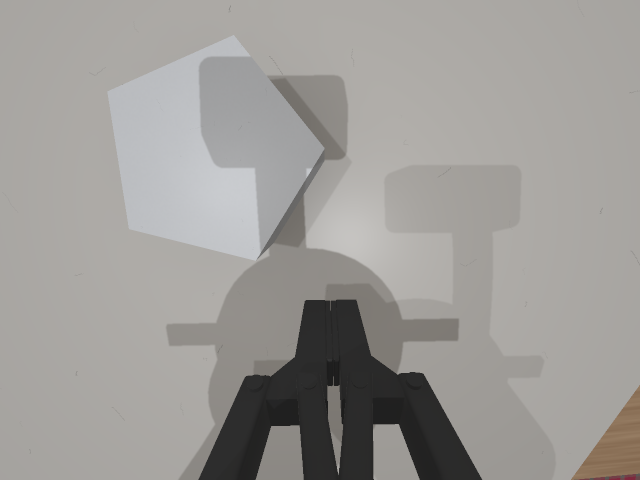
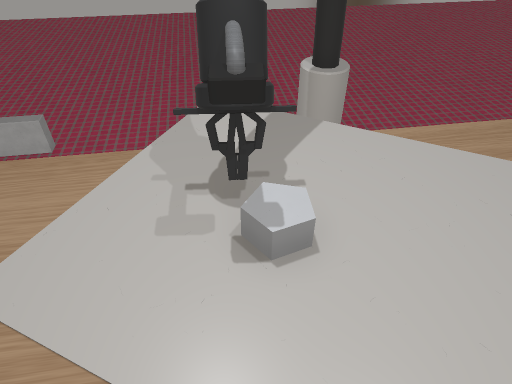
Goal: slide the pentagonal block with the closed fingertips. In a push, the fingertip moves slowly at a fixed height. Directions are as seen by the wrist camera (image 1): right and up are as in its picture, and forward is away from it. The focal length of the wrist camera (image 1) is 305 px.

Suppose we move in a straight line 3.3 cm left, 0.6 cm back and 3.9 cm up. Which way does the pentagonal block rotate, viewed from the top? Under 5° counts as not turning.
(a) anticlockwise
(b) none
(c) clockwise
c

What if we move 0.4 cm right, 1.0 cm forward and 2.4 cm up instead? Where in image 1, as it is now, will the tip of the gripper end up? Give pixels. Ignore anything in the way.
(338, 251)

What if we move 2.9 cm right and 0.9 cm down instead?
(403, 335)
